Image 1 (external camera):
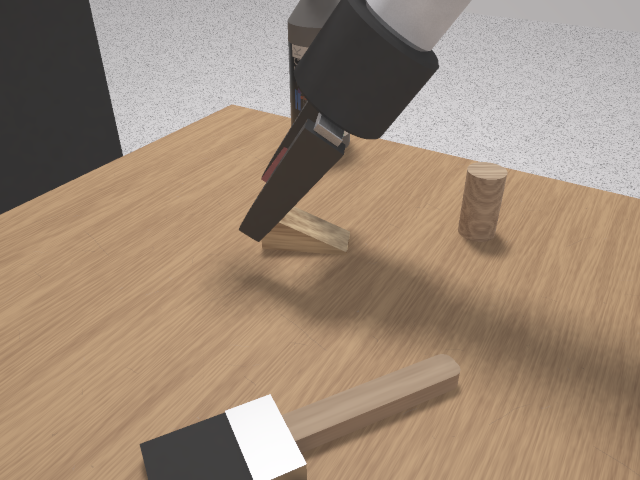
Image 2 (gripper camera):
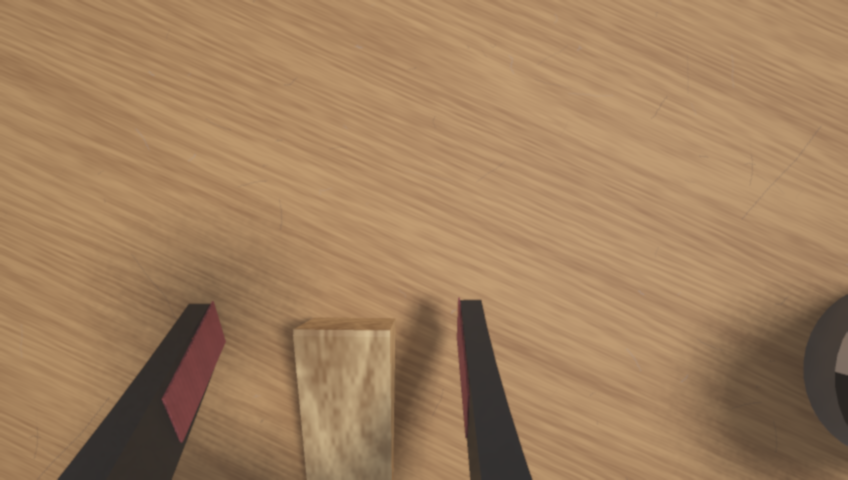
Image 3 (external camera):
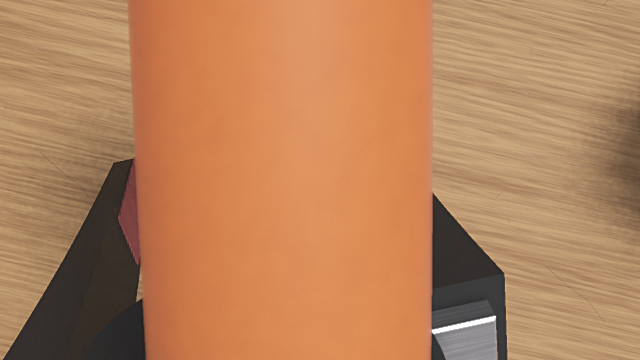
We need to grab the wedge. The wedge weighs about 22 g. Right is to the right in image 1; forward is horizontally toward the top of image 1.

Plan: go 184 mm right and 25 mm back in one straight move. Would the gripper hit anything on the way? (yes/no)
yes
